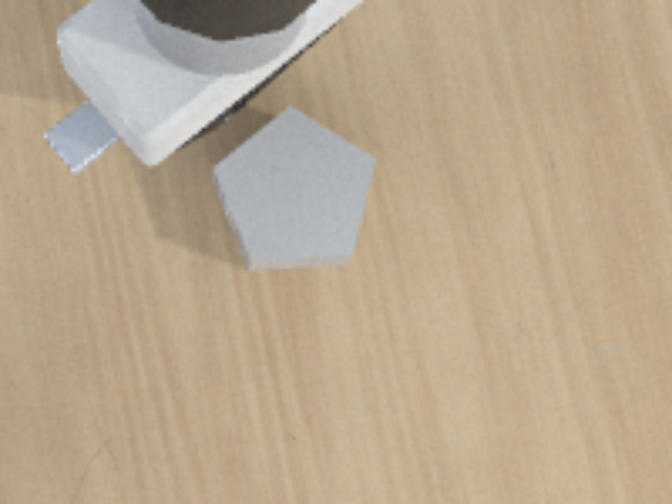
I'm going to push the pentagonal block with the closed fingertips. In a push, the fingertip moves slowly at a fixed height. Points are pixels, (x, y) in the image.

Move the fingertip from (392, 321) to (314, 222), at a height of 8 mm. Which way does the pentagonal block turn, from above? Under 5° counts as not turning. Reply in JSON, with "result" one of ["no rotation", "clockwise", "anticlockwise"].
{"result": "no rotation"}
